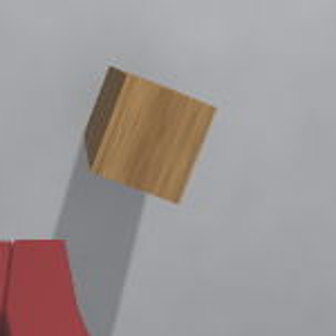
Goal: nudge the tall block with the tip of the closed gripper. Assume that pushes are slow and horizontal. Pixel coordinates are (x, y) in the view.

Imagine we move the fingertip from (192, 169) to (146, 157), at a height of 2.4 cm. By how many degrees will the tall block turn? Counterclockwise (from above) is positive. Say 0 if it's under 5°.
-34
